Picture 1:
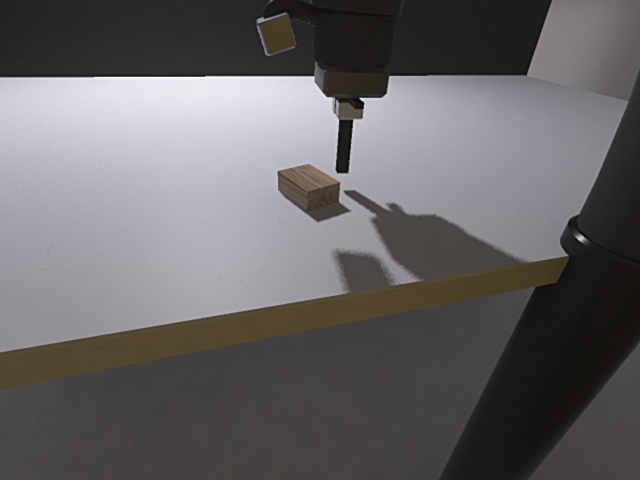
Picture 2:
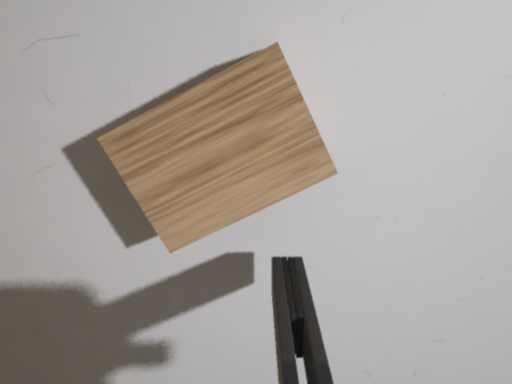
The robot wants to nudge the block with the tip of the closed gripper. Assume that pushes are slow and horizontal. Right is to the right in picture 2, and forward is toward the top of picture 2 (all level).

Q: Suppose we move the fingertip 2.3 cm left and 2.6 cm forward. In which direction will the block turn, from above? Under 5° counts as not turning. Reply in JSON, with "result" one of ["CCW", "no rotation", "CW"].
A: {"result": "CW"}

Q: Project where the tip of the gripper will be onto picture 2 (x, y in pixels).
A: [212, 196]

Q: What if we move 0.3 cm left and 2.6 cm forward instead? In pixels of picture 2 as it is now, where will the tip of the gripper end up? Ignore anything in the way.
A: [279, 197]

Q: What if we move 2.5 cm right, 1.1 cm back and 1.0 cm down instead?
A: [354, 286]
